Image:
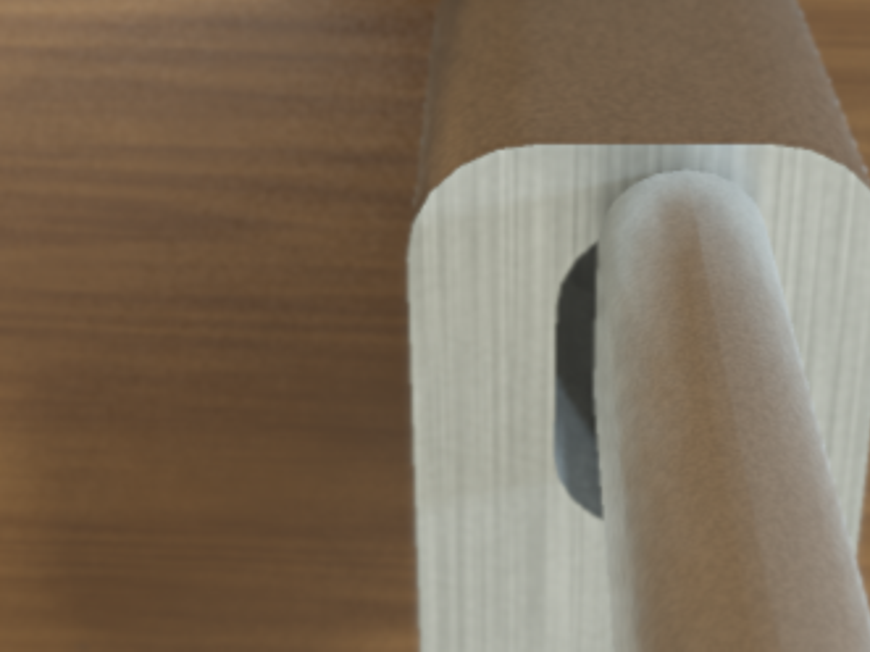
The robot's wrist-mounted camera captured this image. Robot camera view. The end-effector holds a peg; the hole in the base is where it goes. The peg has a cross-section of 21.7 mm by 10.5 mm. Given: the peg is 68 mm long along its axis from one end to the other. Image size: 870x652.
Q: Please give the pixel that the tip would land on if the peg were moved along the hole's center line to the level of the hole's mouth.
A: [677, 316]

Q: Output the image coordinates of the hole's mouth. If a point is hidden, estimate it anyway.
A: [657, 383]

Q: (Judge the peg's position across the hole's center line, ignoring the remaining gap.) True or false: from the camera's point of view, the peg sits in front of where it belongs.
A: True

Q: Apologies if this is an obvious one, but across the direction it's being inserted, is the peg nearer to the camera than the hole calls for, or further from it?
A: nearer

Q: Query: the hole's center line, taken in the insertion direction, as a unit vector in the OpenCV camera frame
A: [0.00, -0.41, 0.91]

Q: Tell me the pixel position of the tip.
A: [678, 317]

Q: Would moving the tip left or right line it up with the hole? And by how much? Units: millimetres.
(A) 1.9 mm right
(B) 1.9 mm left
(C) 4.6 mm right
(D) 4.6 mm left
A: B

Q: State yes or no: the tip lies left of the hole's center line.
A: No

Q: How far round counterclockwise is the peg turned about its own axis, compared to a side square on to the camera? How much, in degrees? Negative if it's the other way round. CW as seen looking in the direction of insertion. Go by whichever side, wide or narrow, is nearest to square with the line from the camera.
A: -10

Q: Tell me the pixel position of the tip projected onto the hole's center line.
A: [658, 385]

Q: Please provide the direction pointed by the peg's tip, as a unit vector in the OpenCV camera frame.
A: [0.00, -0.42, 0.91]
